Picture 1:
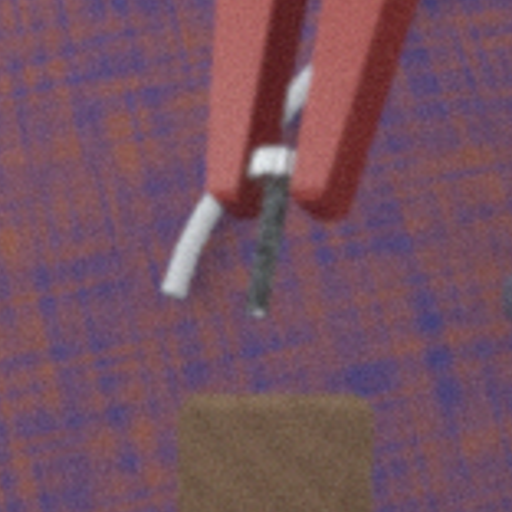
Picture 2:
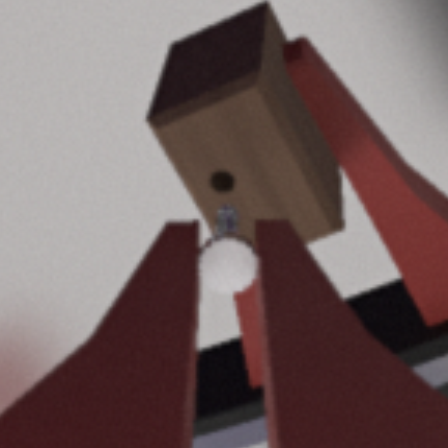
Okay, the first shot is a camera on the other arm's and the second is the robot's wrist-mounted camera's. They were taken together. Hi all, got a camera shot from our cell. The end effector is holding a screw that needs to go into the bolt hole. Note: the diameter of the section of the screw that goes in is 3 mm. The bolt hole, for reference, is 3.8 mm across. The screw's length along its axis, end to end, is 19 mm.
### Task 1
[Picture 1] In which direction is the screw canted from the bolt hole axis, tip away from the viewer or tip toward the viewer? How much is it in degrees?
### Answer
9.7° toward
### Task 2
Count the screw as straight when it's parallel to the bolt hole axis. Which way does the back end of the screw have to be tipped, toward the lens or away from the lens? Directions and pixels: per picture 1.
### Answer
Toward the lens
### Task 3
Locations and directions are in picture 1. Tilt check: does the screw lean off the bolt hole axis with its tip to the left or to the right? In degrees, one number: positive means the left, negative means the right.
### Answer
+10.0
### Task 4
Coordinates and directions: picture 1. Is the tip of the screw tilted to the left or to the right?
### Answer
The tip is tilted to the left.
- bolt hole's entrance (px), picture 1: (245, 393)
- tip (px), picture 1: (255, 316)
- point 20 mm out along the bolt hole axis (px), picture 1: (245, 215)
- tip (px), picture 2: (227, 214)
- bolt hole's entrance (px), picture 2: (222, 181)
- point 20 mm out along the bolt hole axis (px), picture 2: (210, 260)
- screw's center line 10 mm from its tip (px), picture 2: (227, 240)
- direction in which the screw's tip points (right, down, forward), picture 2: [0.01, -0.19, 0.98]
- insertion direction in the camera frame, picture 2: [0.09, -0.40, 0.91]
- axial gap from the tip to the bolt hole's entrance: 8.5 mm
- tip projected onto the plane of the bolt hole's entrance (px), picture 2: (231, 183)
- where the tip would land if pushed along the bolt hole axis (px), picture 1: (255, 393)
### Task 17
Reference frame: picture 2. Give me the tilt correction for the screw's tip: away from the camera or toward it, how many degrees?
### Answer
Toward the camera, 13.6°
